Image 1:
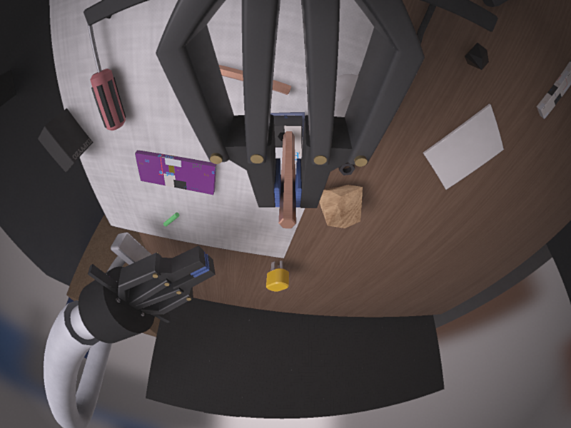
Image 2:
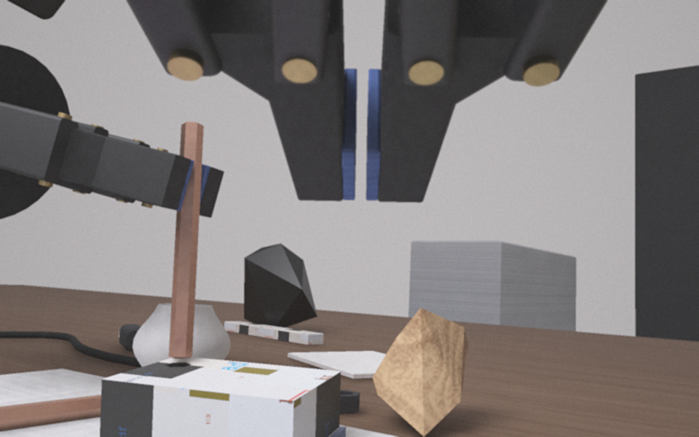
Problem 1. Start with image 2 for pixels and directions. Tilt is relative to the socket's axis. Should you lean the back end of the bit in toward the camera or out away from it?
toward

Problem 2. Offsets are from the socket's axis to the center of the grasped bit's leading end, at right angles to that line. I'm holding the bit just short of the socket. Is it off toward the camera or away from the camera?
It's off away from the camera.
